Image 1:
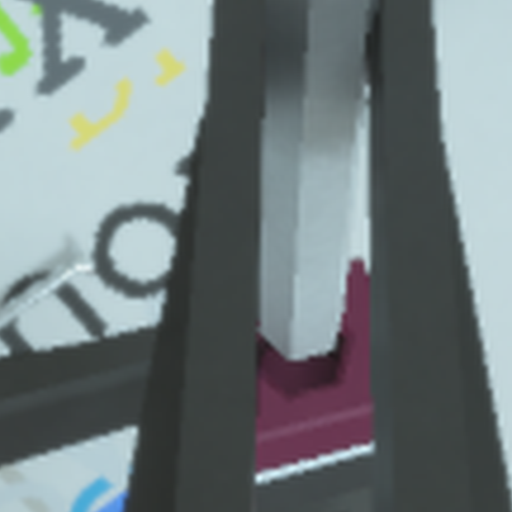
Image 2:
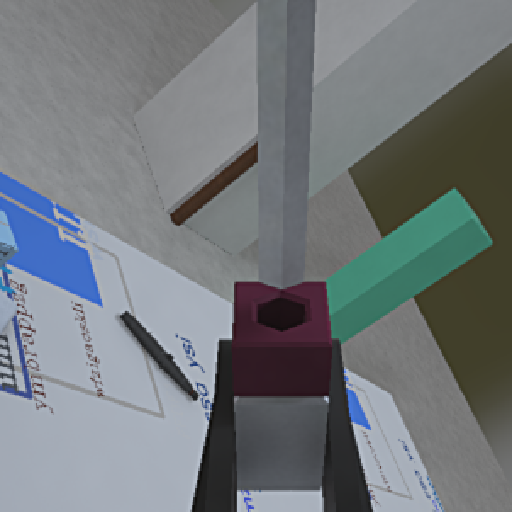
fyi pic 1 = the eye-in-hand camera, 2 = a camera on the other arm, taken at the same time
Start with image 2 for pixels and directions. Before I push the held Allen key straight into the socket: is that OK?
Yes. It's lined up and straight, so slide it straight in.
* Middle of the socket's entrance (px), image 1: (300, 347)
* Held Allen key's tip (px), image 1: (301, 323)
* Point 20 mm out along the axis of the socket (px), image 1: (307, 221)
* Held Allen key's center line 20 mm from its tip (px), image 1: (309, 189)
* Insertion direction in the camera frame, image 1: [-0.04, 0.42, 0.91]
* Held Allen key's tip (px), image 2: (281, 276)
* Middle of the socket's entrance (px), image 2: (281, 310)
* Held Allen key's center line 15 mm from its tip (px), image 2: (283, 132)
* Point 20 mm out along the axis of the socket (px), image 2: (284, 124)
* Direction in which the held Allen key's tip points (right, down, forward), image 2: [-0.01, 0.71, 0.70]
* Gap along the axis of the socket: 0.004 m
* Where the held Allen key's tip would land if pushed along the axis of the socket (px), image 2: (280, 310)
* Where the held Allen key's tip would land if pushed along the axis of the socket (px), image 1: (299, 347)
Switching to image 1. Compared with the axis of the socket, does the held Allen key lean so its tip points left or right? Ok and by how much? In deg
0°
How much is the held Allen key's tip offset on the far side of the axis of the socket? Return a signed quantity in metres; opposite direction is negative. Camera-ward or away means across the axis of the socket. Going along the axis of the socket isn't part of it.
0.000
